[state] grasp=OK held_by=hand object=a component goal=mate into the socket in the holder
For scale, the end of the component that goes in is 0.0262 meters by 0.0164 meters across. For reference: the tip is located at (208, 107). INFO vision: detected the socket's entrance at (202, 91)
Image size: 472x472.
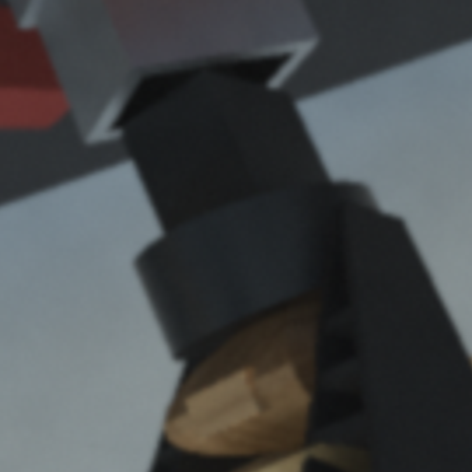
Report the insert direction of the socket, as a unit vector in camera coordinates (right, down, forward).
[-0.40, -0.89, 0.20]

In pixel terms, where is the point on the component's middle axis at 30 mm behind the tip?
(288, 283)

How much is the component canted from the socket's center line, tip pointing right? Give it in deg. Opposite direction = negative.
-1

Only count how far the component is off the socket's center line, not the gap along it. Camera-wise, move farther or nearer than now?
Nearer

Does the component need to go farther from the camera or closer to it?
Closer to the camera, by 2.5 mm.

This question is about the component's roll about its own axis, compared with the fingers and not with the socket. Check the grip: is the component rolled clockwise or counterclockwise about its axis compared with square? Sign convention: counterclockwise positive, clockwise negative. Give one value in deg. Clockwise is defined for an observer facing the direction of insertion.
-26

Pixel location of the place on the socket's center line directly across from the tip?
(207, 101)

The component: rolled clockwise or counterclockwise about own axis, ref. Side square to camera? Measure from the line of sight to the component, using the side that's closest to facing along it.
Counterclockwise

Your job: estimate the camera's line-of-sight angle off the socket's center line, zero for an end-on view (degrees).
69°

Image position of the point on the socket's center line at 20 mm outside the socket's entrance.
(254, 209)

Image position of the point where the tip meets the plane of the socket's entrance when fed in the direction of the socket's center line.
(204, 97)

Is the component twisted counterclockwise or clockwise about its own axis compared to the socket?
Clockwise

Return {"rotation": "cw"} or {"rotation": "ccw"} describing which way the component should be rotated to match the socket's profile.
{"rotation": "ccw"}
